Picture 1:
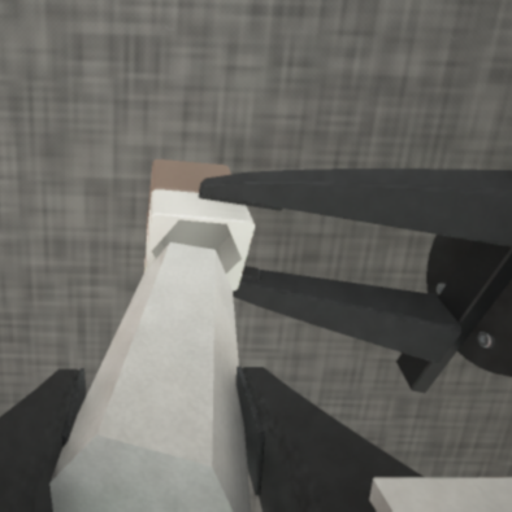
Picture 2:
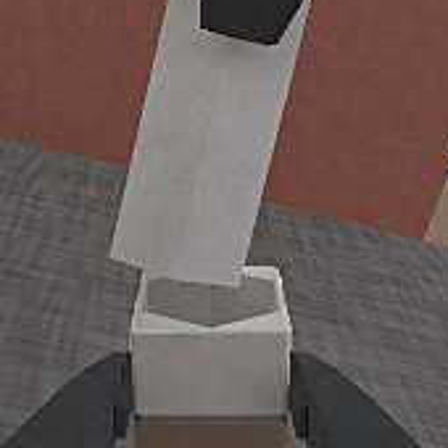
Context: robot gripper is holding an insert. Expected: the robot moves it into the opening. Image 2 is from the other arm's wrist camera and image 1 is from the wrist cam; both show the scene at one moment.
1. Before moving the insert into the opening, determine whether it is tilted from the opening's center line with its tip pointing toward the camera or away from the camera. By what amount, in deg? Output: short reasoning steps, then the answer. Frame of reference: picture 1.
If it were straight, the insert would be seen about 42° from end-on
It's seen about 27° from end-on
Its back end leans 42 - 27 = 15° toward the camera, so its tip points away from the camera
So: Away, 15 degrees

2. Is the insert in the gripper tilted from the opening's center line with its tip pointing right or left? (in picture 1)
Right

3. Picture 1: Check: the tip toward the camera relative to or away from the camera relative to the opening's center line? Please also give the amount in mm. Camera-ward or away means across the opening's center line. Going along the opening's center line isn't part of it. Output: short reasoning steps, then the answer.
Picture 1: tip at x=187, y=281, opening at x=196, y=255
Picture 2: tip at x=174, y=265, opening at x=210, y=295
Let g be the gap along the axis, d the offset away from picture 1's camera, and s the offset to the right in picture 1
s ≈ -4.2 mm
In picture 1 it looks 8.2 mm out along the axis: 0.61 g + 0.79 d + 0.02 s = 8.2
In picture 2 it looks 5.9 mm out along the axis: 0.92 g - 0.1 d - 0.38 s = 5.9
Solving: g = 5.4 mm, d = 6.3 mm
So: Away, 6.3 mm

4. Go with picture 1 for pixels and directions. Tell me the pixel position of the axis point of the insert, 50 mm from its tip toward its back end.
x=165, y=398

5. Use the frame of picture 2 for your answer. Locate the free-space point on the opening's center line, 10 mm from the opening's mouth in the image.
x=210, y=248

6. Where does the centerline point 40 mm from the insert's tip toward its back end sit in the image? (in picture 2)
x=222, y=68

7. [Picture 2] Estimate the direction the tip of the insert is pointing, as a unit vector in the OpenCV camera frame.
[-0.24, 0.96, 0.13]

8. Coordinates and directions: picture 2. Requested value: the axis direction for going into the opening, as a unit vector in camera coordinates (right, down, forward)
[0.00, 0.95, 0.32]

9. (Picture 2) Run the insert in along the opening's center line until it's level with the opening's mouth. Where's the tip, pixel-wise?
x=175, y=290

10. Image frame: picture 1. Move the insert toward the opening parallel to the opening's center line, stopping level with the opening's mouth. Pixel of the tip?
x=186, y=271

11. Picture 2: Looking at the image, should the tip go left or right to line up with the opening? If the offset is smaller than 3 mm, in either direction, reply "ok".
Right

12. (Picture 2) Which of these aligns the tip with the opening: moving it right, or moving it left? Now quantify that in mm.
Right, 7.1 mm
